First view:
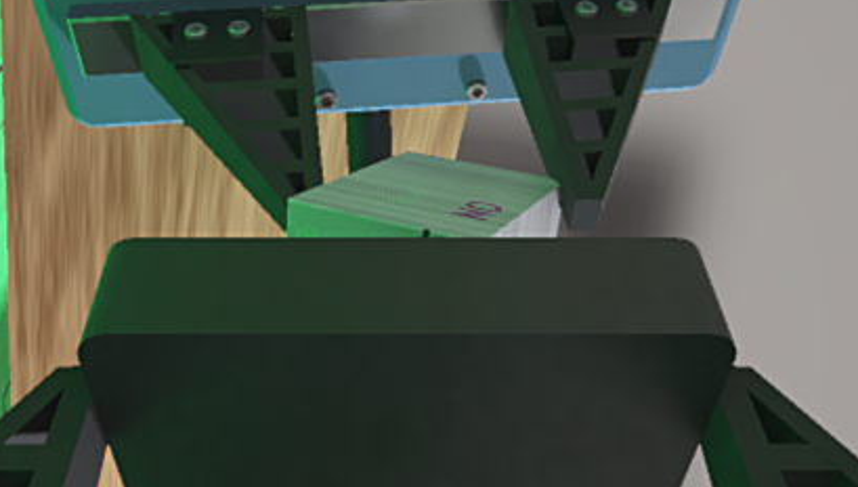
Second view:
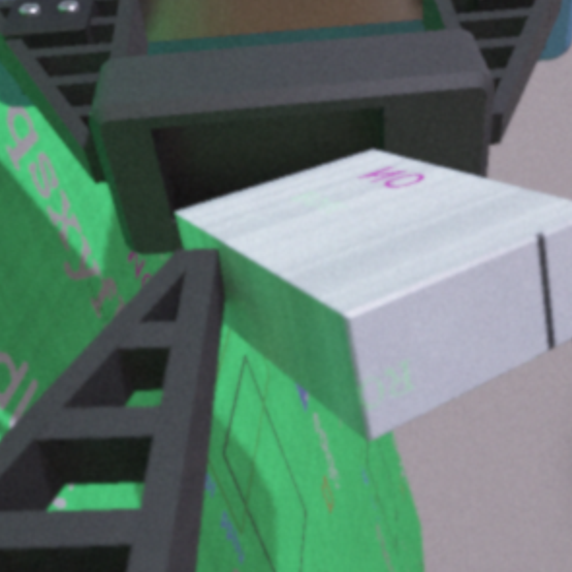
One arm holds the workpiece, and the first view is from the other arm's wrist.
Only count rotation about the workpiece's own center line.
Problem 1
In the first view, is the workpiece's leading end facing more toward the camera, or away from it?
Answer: toward

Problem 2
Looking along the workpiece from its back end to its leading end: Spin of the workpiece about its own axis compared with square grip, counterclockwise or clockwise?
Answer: counterclockwise
